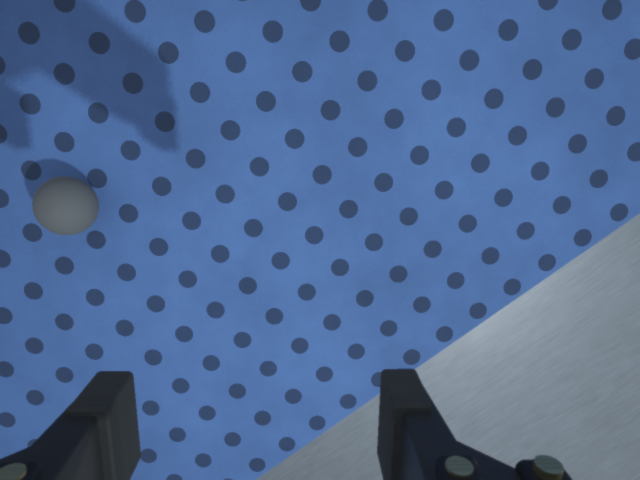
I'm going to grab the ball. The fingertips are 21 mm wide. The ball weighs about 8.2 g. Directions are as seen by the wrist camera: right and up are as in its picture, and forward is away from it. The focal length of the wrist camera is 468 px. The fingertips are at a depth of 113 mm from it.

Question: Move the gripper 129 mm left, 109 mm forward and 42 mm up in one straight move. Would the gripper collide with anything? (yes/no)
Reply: no

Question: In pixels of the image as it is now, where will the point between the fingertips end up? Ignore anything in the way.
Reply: [16, 240]

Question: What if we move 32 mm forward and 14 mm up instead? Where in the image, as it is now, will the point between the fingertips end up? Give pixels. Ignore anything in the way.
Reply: [272, 330]

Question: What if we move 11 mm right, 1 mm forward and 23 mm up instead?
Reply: [305, 319]

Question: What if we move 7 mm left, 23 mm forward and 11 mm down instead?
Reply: [244, 423]

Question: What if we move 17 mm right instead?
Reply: [327, 414]

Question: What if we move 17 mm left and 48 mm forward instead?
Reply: [229, 362]

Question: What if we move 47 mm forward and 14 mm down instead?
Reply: [277, 402]

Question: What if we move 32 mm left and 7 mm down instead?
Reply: [127, 444]
